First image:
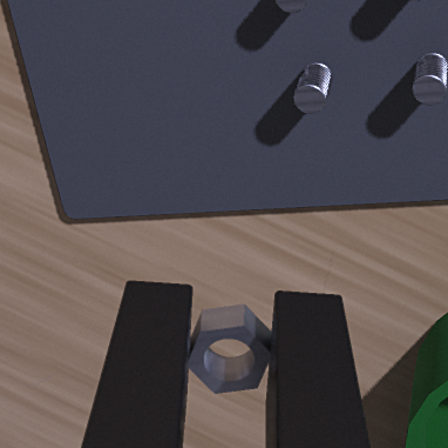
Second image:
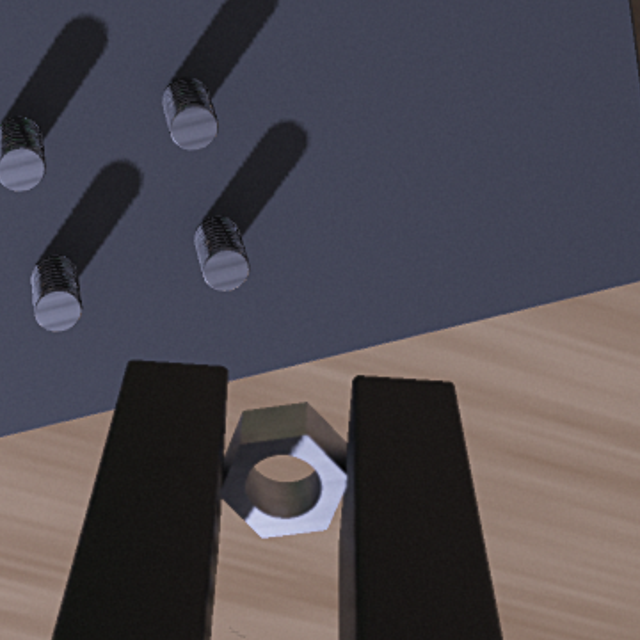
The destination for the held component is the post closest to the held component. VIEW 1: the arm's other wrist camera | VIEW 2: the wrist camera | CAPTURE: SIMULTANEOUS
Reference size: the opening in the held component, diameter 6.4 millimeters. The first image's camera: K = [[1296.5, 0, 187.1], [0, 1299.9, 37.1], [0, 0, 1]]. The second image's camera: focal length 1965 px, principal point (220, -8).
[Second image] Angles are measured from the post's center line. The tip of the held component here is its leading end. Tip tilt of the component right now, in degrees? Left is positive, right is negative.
-11°
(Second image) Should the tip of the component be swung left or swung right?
It should be swung left.
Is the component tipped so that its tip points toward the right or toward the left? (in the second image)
Its tip points toward the right.
